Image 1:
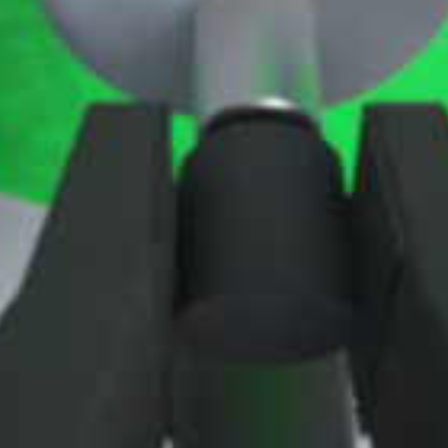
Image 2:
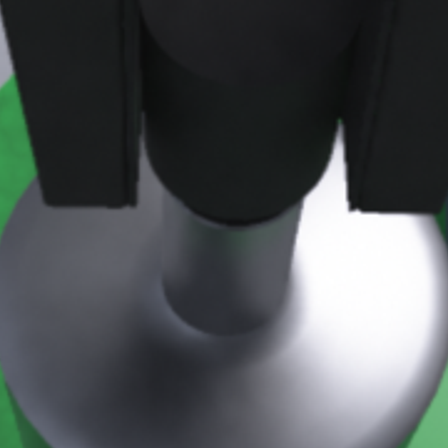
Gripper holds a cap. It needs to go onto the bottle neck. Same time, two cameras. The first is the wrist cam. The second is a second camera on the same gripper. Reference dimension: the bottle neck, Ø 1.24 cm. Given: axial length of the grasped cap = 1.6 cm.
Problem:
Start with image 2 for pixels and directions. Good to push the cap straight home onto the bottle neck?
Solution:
Yes. It's lined up and straight, so push it straight on.
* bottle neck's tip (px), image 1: (259, 145)
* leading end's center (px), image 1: (260, 173)
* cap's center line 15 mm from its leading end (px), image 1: (267, 322)
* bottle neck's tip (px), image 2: (236, 163)
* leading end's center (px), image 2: (238, 136)
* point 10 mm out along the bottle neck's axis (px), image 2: (245, 81)
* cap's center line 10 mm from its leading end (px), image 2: (246, 49)
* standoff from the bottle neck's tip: 3.4 mm
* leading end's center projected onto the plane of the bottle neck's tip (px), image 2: (236, 162)
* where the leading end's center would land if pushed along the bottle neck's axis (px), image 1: (259, 144)
